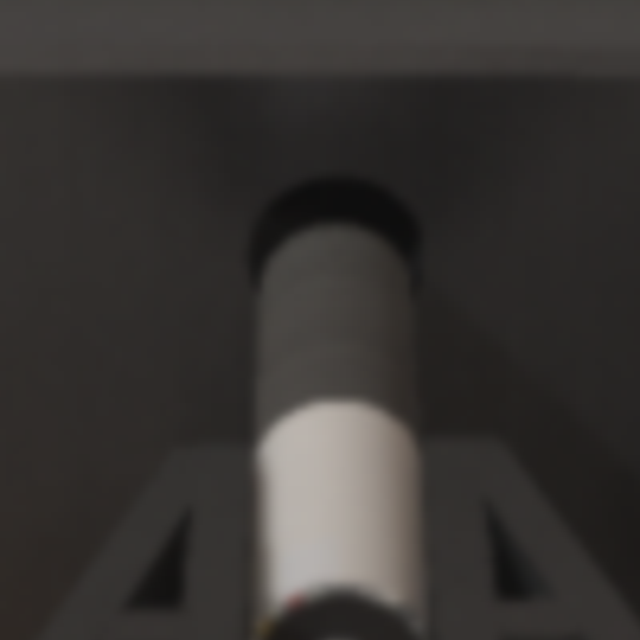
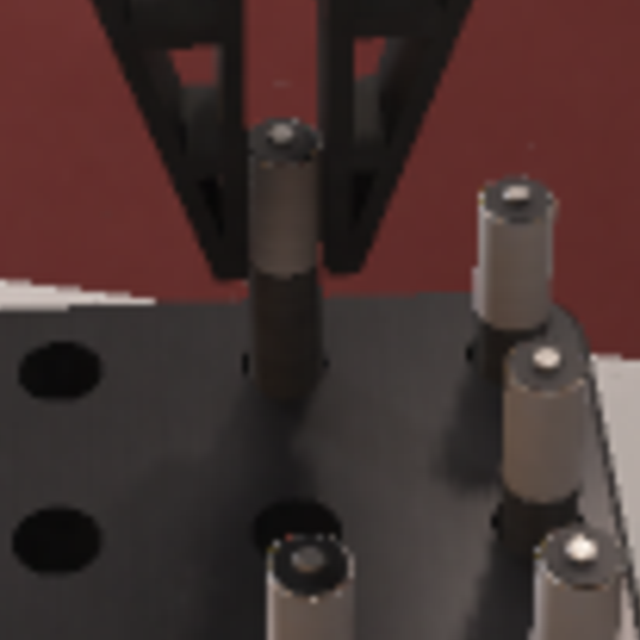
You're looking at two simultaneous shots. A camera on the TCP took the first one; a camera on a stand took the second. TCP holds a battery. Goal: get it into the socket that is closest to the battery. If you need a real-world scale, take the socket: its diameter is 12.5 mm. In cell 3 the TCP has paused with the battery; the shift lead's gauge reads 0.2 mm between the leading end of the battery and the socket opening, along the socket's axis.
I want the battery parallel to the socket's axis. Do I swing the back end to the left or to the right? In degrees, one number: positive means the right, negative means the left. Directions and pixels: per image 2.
0.0
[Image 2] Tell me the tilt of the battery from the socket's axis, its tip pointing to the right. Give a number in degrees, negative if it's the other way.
0.0
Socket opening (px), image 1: x=336, y=256
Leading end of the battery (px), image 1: x=335, y=290
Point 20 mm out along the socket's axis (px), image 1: x=338, y=404
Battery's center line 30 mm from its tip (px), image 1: x=338, y=528
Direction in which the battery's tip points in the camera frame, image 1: [-0.05, -0.30, 0.95]
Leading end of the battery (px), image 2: x=285, y=375
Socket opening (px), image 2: x=285, y=363
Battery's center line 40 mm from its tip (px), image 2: x=282, y=162
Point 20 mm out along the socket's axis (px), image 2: x=283, y=260
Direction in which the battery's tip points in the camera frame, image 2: [0.04, 0.82, 0.57]
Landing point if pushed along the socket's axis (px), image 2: x=285, y=376
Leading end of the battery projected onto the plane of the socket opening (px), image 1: x=335, y=289
